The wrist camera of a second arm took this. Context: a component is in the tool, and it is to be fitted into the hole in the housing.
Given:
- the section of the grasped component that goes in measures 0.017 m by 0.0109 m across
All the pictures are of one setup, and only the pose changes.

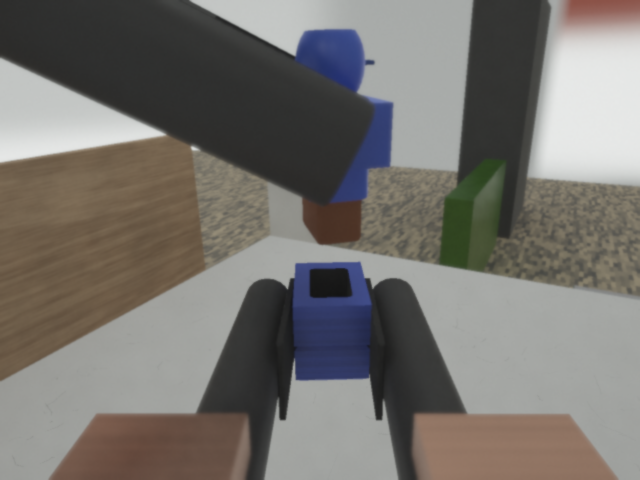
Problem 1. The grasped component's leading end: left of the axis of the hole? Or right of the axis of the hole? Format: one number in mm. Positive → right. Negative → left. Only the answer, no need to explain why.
0

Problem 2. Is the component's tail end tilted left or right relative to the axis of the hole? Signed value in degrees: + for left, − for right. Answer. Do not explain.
0.2

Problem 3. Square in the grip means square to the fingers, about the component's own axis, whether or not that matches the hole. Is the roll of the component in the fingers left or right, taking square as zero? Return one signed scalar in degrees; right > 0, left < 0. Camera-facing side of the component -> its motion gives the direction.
14.0

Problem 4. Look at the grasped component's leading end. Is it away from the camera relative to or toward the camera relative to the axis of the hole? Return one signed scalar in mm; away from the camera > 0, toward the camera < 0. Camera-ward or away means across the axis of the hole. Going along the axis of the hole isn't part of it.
-4

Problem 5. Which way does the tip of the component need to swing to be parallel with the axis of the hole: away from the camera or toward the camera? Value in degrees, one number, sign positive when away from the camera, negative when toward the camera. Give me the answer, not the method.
-0.4

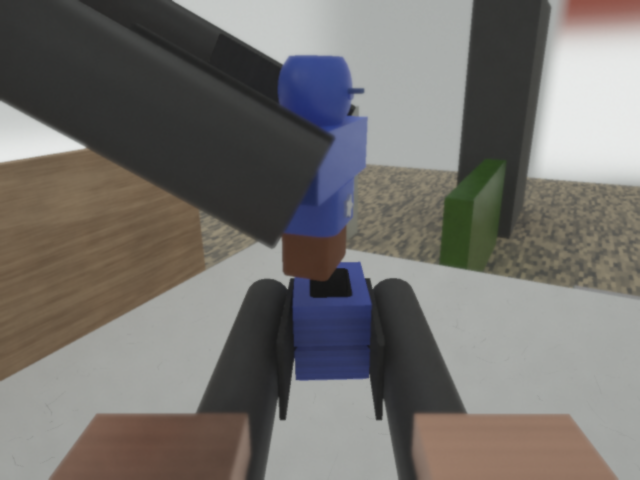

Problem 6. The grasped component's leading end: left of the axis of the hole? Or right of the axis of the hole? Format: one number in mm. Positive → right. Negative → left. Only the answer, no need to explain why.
-4

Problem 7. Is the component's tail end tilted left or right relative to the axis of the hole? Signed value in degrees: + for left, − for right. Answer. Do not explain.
-0.9

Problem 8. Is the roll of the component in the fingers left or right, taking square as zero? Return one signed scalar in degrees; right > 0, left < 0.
-9.9

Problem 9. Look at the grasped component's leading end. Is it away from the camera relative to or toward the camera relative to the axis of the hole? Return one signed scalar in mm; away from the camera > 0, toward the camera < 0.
-13

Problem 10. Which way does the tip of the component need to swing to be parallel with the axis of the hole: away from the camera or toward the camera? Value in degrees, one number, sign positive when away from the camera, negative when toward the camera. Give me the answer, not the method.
2.0

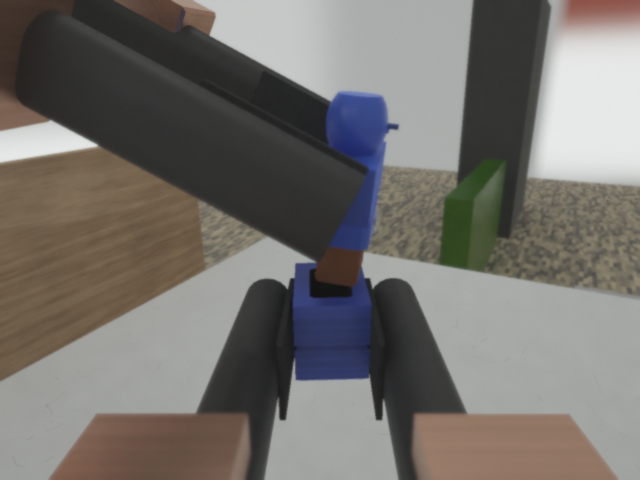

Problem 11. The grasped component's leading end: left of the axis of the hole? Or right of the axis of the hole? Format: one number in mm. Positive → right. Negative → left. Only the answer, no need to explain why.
3

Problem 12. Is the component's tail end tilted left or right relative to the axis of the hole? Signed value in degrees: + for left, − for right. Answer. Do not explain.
-5.6

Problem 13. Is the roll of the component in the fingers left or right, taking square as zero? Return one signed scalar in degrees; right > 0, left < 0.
-0.1

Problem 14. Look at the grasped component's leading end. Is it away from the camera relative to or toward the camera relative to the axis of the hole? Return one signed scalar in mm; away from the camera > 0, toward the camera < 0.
0

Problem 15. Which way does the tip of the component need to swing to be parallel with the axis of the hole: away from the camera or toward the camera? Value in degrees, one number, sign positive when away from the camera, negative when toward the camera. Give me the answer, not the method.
0.3
